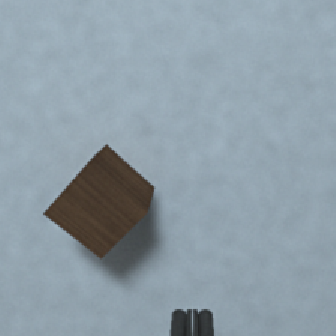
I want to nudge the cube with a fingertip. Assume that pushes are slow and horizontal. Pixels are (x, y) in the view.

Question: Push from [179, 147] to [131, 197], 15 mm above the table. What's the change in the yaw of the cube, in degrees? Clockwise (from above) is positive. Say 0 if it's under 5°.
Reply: 21
